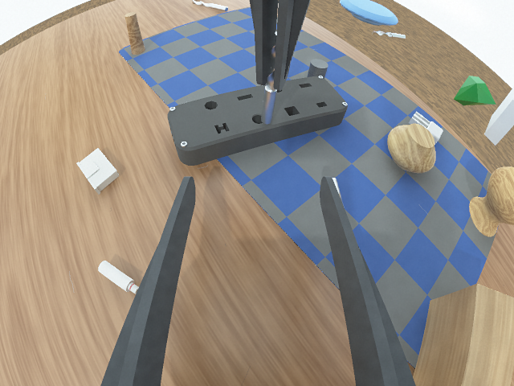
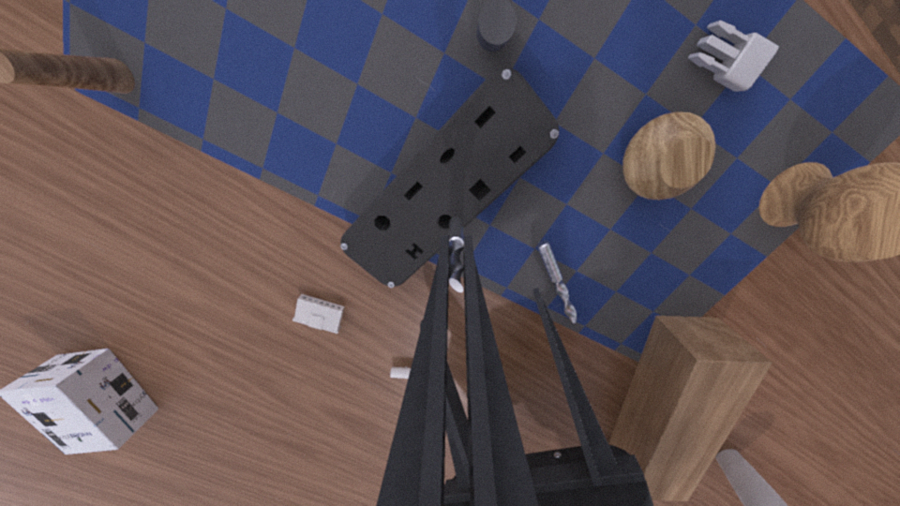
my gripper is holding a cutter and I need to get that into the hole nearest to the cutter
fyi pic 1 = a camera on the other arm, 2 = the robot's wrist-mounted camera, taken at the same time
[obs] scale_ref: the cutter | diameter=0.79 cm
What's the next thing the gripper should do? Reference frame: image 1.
Shift the cutter 5.8 mm left and 1.8 mm away from the camera. Then slide it straight in.
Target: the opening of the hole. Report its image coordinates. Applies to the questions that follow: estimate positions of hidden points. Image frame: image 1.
(258, 118)
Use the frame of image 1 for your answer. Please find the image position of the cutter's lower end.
(266, 120)
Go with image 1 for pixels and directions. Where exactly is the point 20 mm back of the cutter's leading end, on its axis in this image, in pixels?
(269, 100)
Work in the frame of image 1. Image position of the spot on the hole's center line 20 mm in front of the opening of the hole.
(260, 97)
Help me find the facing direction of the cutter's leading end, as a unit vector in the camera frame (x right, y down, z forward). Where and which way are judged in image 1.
[-0.08, 0.48, 0.87]
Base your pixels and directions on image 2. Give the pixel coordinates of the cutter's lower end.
(455, 222)
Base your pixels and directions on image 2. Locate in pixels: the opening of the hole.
(445, 222)
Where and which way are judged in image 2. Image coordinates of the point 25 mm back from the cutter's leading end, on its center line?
(456, 240)
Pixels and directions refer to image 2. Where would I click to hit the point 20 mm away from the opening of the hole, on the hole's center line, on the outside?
(444, 234)
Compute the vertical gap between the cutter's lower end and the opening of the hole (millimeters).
0.5 mm
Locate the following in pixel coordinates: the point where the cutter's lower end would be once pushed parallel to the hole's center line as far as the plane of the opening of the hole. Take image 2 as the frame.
(455, 222)
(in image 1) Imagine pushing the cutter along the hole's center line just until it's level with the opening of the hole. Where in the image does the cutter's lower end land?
(266, 121)
